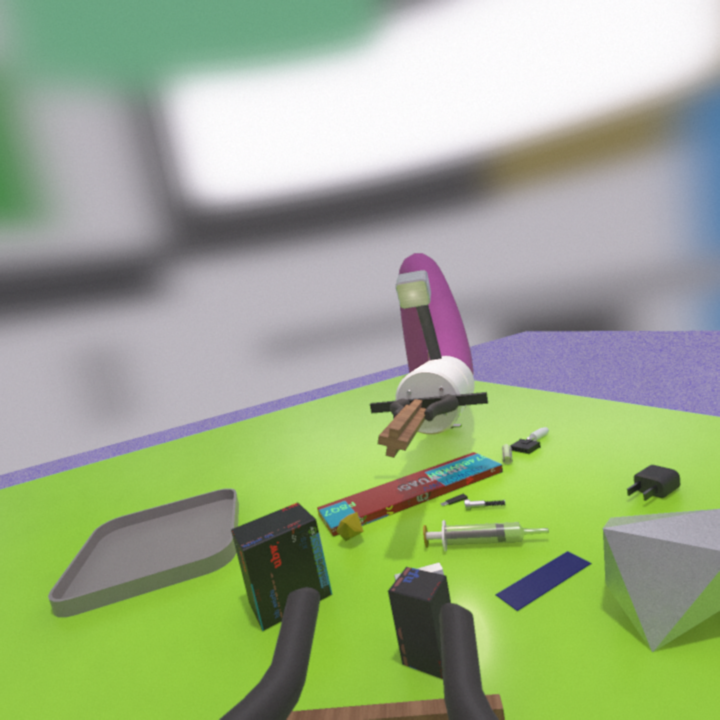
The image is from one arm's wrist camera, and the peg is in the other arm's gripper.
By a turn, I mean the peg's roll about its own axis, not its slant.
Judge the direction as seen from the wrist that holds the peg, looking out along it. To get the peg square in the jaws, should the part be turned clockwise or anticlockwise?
clockwise
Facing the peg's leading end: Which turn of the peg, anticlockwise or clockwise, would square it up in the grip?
anticlockwise
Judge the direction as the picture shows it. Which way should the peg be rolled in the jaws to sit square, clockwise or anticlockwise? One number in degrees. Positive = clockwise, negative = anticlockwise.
-18
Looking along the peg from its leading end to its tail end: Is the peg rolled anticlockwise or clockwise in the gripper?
clockwise
